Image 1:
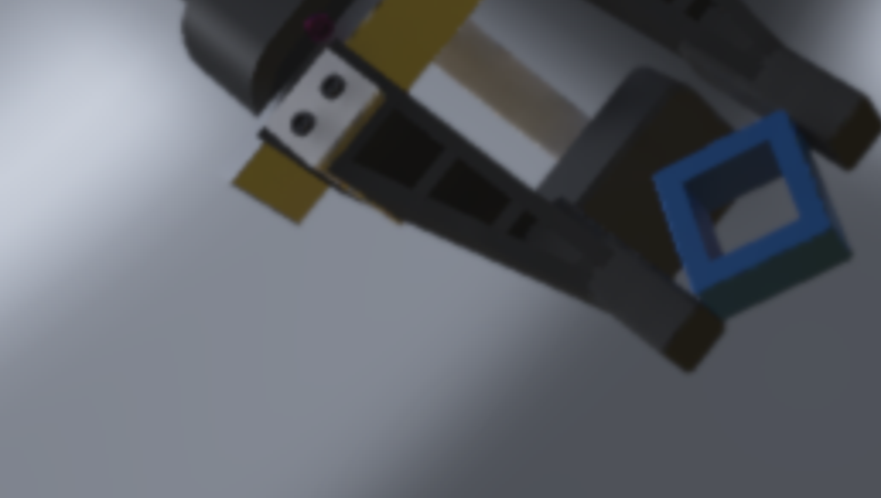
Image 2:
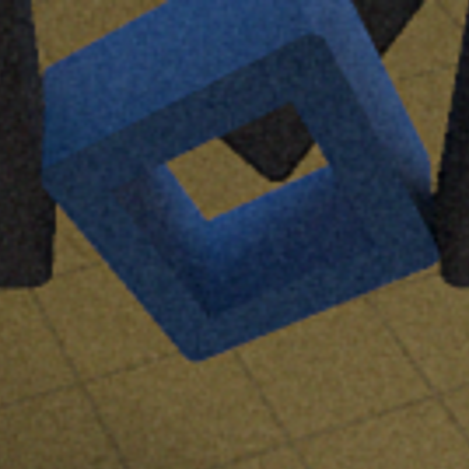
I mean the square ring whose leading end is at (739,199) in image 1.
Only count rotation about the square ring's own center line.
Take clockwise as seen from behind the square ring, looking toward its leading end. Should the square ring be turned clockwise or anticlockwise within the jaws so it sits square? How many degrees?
29.2° clockwise
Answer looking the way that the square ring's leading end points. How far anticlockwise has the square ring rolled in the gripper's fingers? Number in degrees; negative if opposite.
29.2
